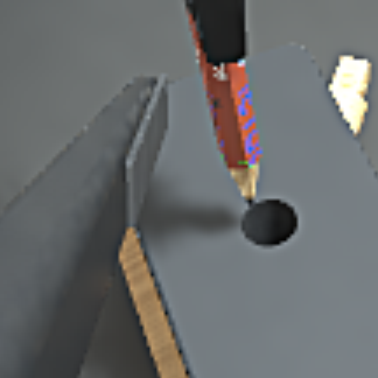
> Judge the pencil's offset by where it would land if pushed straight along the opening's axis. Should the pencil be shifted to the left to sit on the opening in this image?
No
